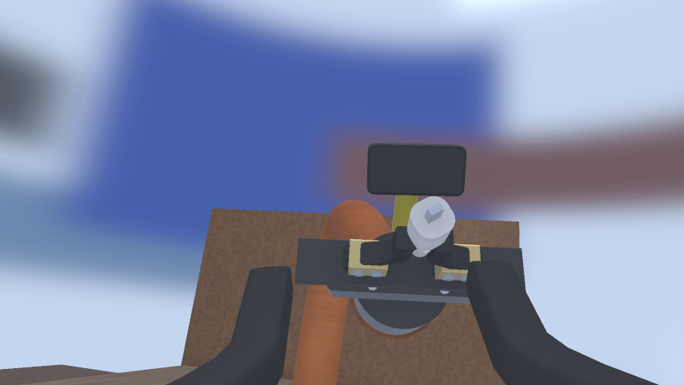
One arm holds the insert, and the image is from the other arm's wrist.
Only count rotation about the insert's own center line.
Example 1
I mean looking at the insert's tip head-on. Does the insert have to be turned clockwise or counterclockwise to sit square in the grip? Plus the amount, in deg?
clockwise, 30 degrees
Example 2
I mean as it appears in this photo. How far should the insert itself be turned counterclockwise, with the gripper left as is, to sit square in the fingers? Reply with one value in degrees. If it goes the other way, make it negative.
-30
